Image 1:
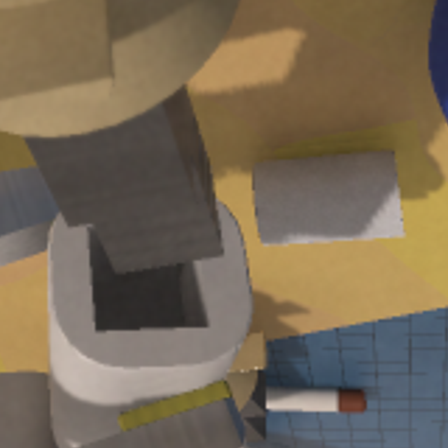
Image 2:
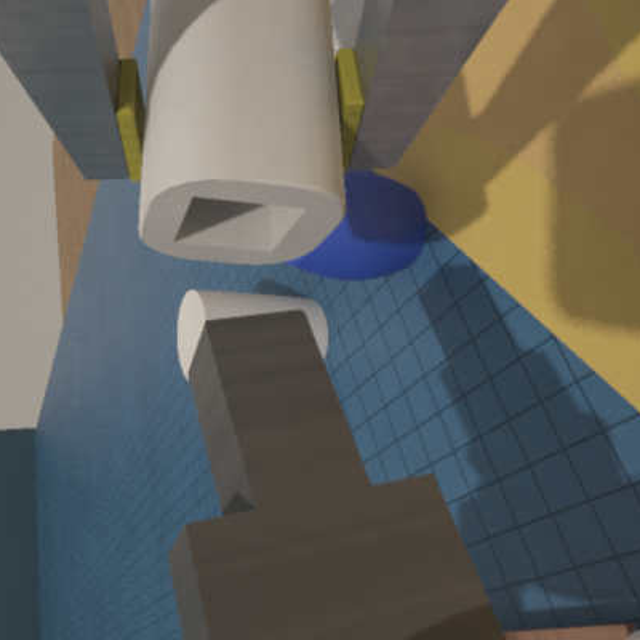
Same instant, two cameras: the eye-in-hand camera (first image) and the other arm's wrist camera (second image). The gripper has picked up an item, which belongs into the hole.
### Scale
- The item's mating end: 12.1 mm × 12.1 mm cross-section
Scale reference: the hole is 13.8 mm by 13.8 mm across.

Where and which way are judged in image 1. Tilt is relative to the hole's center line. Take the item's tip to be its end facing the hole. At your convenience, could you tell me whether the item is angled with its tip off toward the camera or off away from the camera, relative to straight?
Toward
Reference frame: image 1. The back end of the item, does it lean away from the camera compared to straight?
Yes
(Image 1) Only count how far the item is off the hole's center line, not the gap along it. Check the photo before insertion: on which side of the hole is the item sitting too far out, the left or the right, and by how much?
The right, 0.9 mm
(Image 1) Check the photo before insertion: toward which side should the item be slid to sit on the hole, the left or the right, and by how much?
The left, 0.9 mm
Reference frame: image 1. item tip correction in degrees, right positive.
-18
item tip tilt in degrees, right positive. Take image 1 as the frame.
18
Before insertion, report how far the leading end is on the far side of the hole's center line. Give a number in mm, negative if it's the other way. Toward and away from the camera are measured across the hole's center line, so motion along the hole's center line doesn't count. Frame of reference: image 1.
1.4
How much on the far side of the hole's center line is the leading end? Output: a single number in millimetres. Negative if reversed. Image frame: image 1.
1.4
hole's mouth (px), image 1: [146, 275]
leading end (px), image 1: [165, 221]
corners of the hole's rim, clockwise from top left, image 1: [87, 226], [195, 221], [208, 326], [95, 331]
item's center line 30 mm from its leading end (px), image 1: [99, 51]
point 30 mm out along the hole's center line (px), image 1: [167, 172]
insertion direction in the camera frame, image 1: [0.06, 0.49, 0.87]
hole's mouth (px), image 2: [235, 226]
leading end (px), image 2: [242, 339]
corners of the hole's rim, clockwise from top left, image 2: [192, 196], [306, 208], [271, 251], [173, 242]
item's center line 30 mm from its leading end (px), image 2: [328, 613]
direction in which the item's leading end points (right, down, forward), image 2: [-0.23, -0.80, 0.55]
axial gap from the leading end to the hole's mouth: 14.3 mm
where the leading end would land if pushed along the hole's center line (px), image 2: [241, 231]
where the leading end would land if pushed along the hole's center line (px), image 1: [155, 266]
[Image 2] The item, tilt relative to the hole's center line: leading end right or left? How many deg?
left, 15 degrees
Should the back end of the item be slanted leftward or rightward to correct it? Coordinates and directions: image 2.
It should be slanted leftward.
